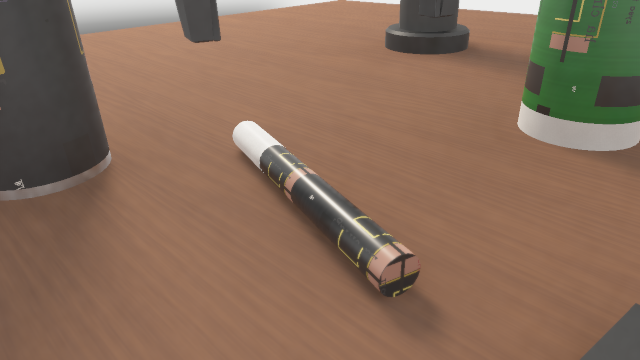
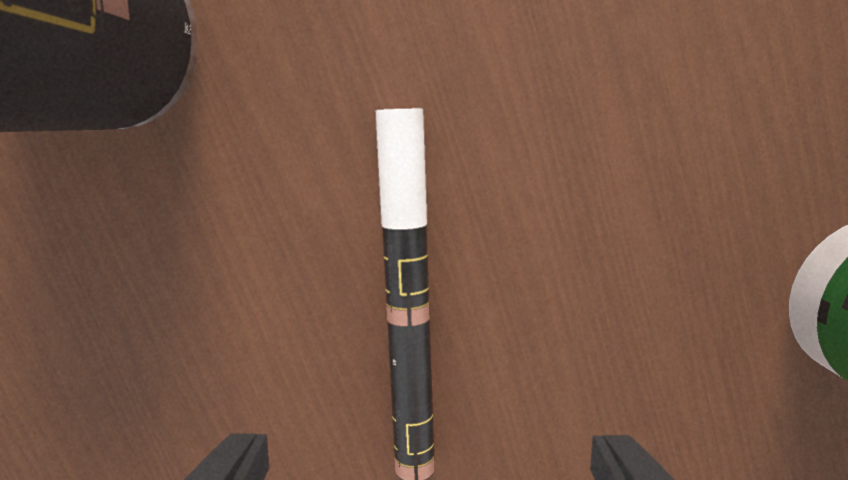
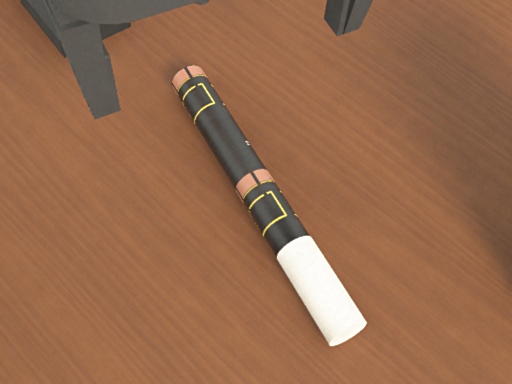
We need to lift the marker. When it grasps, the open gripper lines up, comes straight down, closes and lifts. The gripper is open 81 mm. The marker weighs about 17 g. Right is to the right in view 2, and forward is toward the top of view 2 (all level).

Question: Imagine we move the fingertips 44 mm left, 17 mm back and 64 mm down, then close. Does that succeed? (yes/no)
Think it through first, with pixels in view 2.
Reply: Open fingertips: (206, 385) and (419, 386)
Their height above the table: 12 mm
Way in: a finger hits the marker at (420, 401).
Answer: no

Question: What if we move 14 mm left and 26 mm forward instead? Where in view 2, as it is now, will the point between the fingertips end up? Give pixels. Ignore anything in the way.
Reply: (372, 356)
